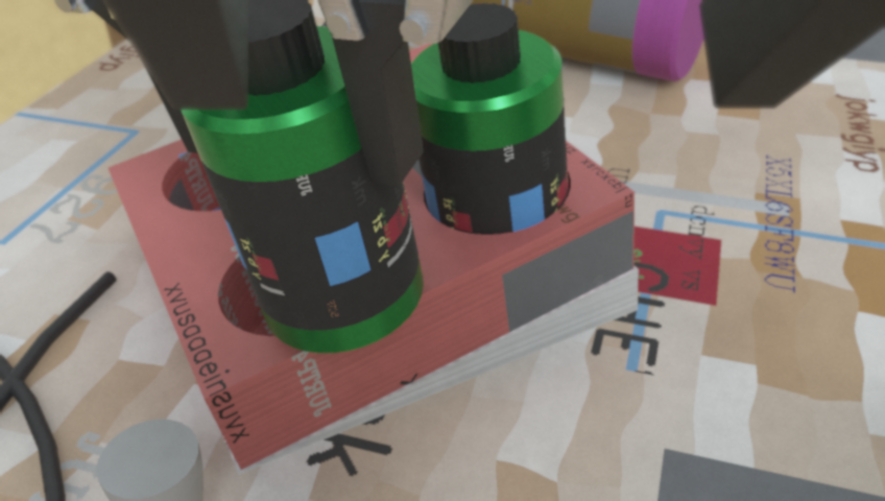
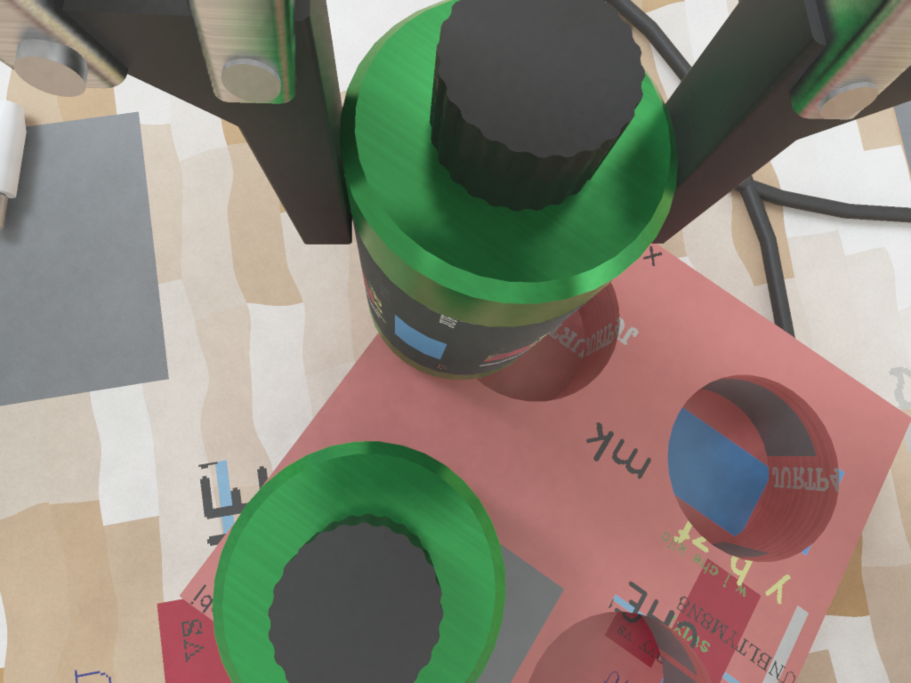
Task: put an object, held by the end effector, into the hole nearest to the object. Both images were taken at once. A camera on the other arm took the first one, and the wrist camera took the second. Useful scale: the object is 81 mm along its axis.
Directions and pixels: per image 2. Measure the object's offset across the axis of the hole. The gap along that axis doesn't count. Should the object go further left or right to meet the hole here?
right
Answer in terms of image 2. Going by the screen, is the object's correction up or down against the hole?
The correction is down on the screen.
